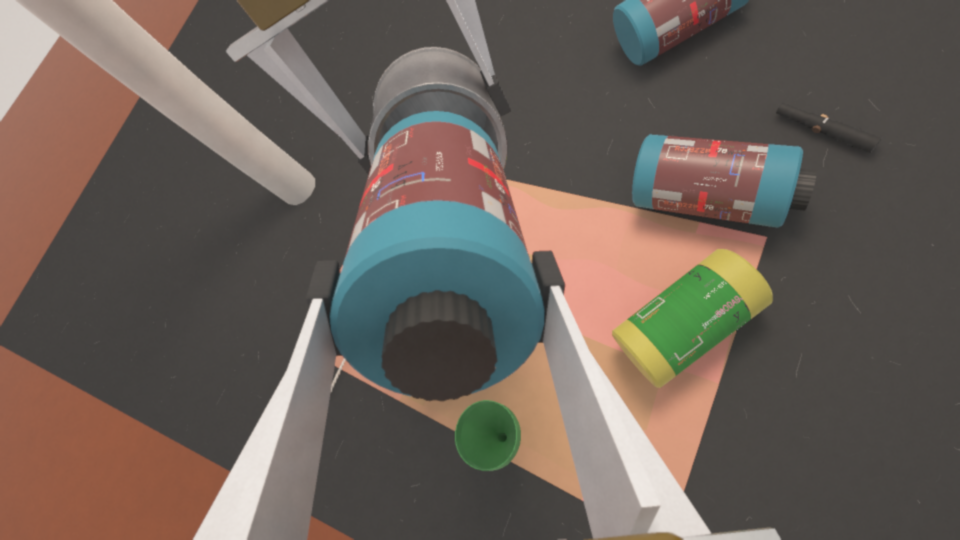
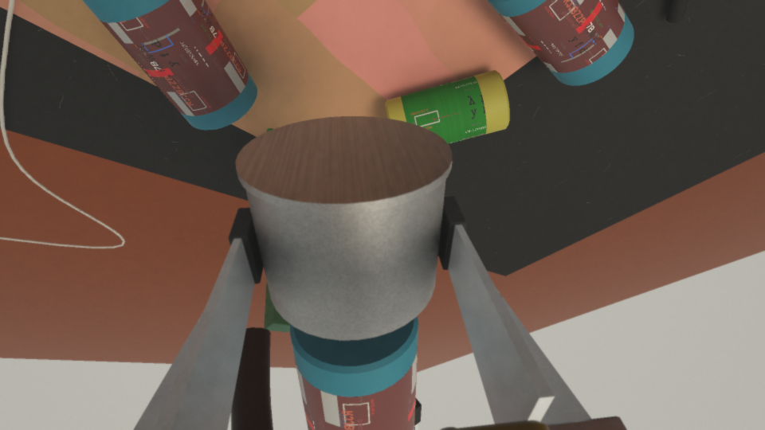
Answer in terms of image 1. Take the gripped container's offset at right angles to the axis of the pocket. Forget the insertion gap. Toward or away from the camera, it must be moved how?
Away from the camera

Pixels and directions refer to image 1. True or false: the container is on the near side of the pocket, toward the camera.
True

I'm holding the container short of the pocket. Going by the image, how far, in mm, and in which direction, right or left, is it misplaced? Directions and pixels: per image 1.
1.5 mm, left

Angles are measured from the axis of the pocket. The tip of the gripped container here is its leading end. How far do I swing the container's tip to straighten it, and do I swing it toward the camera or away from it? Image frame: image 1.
4°, toward the camera

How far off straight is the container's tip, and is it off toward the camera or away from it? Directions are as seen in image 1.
4°, away from the camera

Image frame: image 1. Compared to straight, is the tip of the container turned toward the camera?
No
